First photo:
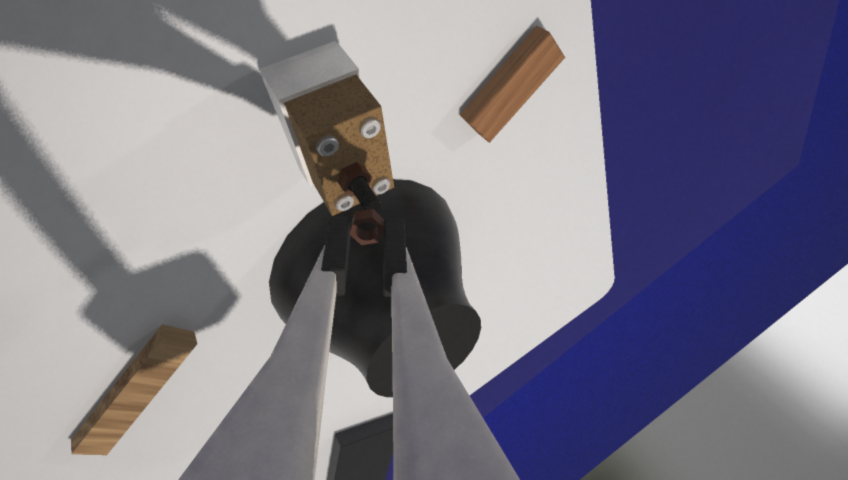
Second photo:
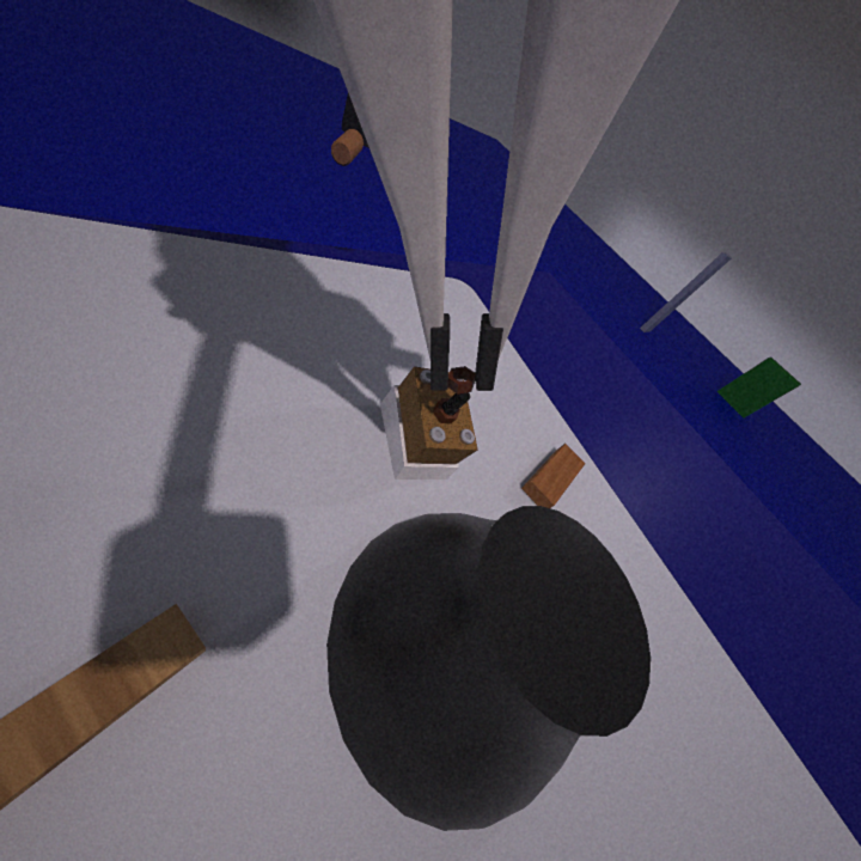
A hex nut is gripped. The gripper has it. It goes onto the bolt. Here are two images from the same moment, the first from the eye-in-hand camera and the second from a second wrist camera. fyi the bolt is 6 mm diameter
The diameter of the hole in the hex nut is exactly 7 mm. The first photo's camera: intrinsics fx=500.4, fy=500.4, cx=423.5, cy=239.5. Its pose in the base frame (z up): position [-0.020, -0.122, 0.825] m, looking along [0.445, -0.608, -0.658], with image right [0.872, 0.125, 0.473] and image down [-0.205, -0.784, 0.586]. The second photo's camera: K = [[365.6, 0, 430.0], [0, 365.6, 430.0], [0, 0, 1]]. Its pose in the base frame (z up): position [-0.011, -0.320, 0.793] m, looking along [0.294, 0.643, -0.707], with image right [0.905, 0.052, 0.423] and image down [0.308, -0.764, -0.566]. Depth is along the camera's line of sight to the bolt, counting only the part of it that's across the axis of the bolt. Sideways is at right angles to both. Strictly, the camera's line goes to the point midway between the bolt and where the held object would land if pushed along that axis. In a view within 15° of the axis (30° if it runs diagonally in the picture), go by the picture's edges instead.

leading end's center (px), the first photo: [367, 222]
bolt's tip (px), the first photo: [373, 208]
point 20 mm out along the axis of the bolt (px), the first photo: [402, 252]
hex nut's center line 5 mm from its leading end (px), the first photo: [366, 231]
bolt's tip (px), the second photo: [464, 394]
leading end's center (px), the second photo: [460, 385]
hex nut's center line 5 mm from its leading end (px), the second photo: [461, 375]
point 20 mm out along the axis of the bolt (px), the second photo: [494, 366]
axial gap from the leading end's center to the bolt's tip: 4.6 mm
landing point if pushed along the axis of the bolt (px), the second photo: [454, 391]
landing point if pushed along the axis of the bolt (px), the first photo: [361, 212]

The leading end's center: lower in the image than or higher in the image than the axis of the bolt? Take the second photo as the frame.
higher

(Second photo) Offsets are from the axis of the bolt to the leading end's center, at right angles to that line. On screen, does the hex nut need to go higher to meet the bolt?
No

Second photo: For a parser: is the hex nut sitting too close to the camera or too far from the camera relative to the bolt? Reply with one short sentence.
It is too close to the camera.

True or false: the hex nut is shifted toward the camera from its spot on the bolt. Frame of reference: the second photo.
True

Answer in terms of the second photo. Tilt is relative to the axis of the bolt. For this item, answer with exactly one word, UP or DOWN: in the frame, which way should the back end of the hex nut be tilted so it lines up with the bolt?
DOWN

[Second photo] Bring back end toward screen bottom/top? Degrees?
Toward screen bottom, 30°

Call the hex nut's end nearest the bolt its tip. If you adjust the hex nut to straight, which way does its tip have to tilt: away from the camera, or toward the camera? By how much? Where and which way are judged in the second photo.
Toward the camera, 5 degrees
